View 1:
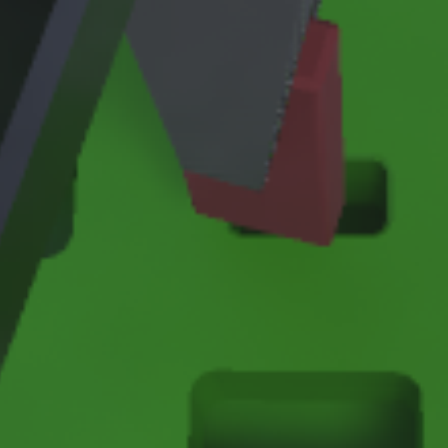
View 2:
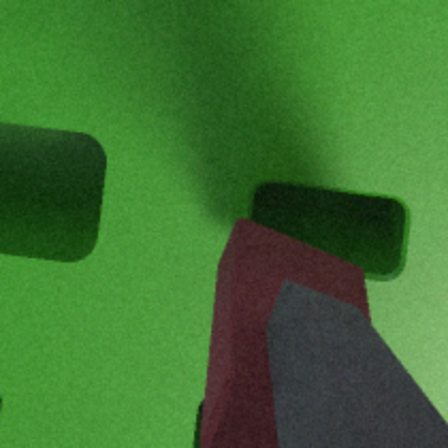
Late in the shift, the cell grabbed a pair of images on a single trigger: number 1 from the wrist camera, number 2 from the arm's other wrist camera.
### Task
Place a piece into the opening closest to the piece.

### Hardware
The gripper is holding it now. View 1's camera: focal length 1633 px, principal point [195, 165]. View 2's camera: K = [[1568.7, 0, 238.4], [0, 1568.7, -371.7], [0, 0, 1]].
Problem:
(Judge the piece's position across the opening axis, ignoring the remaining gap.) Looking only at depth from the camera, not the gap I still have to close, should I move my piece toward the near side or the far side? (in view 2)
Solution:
Toward the near side.

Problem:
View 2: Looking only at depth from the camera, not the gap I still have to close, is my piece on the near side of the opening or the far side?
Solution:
It's on the far side.

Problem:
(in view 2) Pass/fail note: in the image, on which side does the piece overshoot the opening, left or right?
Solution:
Left

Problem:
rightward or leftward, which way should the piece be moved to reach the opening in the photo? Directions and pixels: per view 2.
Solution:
rightward

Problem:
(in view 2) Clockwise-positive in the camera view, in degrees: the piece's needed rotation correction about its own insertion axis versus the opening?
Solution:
-15°

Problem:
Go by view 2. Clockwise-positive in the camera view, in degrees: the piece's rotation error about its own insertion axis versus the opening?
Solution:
15°
